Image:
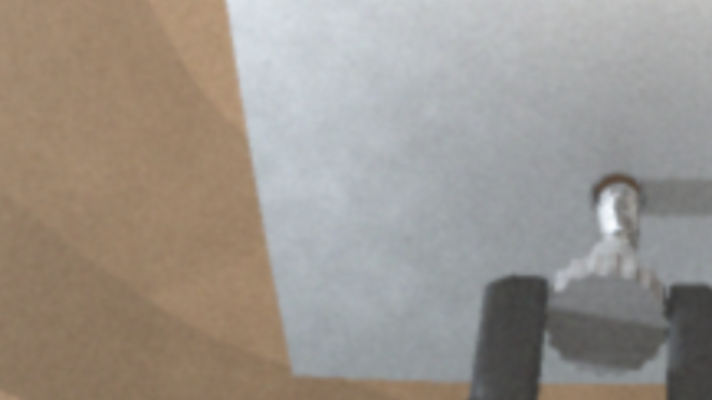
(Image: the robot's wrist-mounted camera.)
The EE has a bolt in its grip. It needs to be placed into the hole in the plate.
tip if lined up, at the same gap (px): [617, 202]
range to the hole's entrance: 16.6 cm
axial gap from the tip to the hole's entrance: 1 mm
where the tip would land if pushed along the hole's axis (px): [620, 197]
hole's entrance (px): [618, 197]
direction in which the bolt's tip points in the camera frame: [0.08, -0.32, 0.94]
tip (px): [619, 201]
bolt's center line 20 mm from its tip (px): [611, 274]
